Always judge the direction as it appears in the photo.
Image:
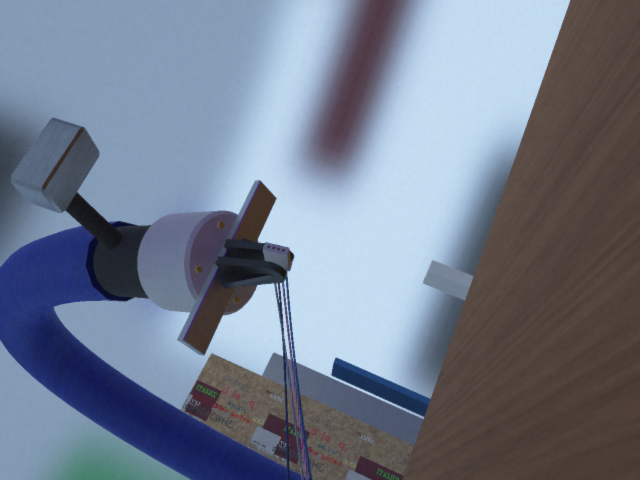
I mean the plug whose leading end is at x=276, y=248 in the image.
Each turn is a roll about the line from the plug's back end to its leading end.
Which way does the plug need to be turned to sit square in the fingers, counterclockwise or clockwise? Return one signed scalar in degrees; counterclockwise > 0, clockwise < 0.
-4

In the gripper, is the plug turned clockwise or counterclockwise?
Counterclockwise
